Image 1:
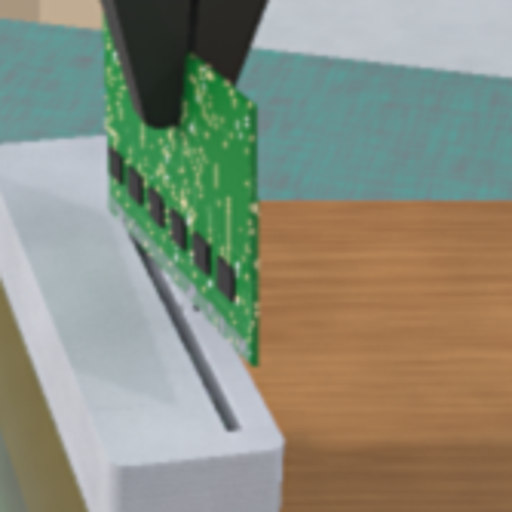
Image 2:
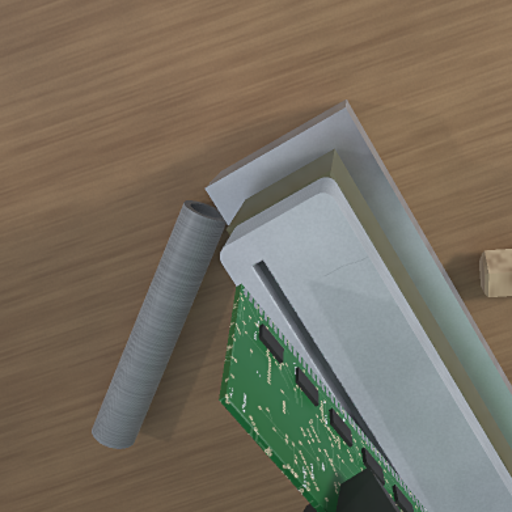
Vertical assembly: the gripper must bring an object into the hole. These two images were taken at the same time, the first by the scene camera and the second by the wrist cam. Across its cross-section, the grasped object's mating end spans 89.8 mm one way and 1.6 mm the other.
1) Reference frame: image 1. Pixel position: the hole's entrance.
(175, 310)
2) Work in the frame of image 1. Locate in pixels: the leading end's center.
(177, 282)
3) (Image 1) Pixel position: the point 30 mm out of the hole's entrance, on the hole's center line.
(179, 177)
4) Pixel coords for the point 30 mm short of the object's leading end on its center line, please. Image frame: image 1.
(174, 138)
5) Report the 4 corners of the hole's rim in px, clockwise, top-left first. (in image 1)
(118, 212), (132, 211), (242, 426), (226, 428)
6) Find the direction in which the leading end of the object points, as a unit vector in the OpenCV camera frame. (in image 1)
[0.03, 0.92, 0.38]
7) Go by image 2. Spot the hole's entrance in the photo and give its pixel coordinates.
(347, 405)
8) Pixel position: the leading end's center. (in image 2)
(344, 414)
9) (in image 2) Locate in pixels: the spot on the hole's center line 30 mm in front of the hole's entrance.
(346, 466)
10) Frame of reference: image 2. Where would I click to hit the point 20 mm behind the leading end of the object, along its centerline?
(350, 462)
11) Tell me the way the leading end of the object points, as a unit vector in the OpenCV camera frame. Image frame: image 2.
[-0.11, -0.31, 0.94]
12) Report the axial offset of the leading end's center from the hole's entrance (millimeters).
7 mm
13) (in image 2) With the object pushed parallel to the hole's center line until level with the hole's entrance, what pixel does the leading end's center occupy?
(345, 400)
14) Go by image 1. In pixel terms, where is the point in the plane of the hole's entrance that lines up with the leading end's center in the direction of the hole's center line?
(176, 314)
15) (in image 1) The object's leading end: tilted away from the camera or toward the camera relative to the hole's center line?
Toward
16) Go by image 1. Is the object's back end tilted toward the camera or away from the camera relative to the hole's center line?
Away
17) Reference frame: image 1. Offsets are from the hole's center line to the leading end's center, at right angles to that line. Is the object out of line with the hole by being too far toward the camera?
Yes
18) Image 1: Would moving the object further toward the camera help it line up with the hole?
No
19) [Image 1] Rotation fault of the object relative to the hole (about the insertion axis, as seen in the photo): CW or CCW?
CCW
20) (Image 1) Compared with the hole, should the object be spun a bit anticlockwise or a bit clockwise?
clockwise
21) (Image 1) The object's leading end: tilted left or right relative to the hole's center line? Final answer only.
Right
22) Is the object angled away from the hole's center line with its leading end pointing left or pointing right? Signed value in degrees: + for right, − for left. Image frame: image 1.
3
